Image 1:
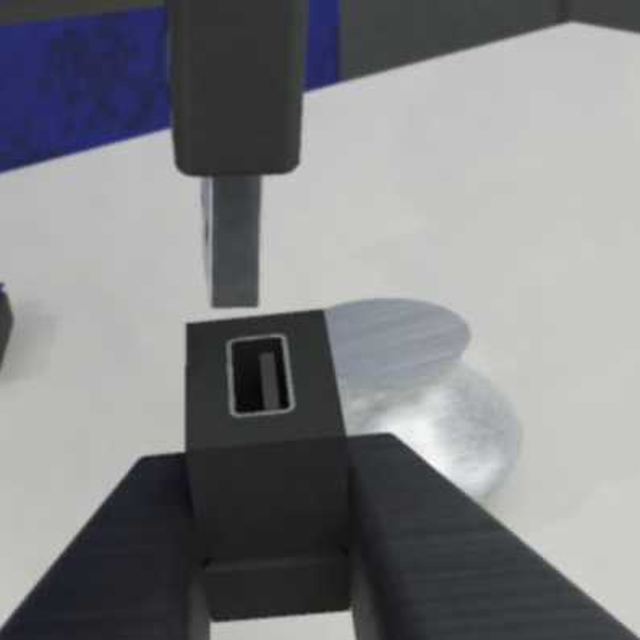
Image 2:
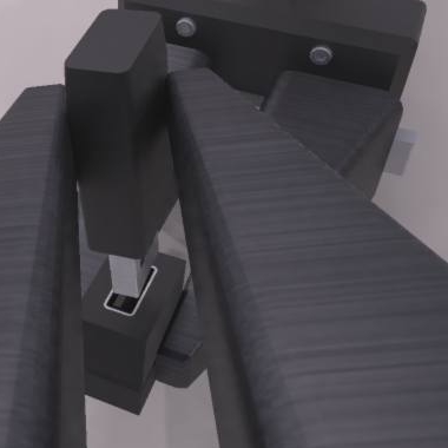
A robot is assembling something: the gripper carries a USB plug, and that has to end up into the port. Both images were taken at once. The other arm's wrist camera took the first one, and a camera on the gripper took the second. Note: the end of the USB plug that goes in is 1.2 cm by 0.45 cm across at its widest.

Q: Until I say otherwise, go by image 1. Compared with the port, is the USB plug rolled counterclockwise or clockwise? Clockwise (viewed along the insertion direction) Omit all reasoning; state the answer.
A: Counterclockwise
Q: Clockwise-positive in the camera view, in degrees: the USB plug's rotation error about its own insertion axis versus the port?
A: -2.9°
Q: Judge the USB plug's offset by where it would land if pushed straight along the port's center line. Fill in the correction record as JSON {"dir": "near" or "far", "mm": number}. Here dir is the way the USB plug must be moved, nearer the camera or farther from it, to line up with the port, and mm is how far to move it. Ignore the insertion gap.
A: {"dir": "near", "mm": 3.3}
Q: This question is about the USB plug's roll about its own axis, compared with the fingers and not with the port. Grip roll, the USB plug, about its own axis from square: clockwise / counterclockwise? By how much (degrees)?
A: 22.6 deg clockwise
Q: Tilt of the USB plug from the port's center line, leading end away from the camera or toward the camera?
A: Toward
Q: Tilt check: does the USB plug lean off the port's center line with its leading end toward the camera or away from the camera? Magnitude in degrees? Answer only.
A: 3.6 deg toward
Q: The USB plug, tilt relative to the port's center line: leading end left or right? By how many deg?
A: 5.9 deg left
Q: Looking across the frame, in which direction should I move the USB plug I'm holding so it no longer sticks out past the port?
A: To the right.
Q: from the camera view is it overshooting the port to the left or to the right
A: to the left
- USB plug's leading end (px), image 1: (229,280)
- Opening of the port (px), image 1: (259,374)
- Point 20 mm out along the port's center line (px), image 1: (240,161)
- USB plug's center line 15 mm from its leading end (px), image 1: (230,104)
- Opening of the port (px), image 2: (131,286)
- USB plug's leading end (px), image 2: (136,270)
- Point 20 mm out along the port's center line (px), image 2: (136,204)
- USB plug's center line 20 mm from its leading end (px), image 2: (128,182)
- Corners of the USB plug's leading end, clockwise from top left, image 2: (135,244), (159,249), (138,299), (112,293)
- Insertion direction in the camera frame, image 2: [0.00, 0.76, 0.65]
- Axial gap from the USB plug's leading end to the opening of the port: 8.1 mm
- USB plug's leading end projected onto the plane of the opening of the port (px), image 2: (134,302)
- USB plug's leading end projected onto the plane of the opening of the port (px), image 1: (237,357)
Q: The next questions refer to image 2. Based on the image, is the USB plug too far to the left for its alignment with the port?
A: No
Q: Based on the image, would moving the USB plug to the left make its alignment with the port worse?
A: No
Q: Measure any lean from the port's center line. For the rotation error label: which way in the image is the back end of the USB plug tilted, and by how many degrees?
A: Left, 6.7°
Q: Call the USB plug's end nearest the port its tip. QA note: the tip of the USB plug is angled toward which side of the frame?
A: Right
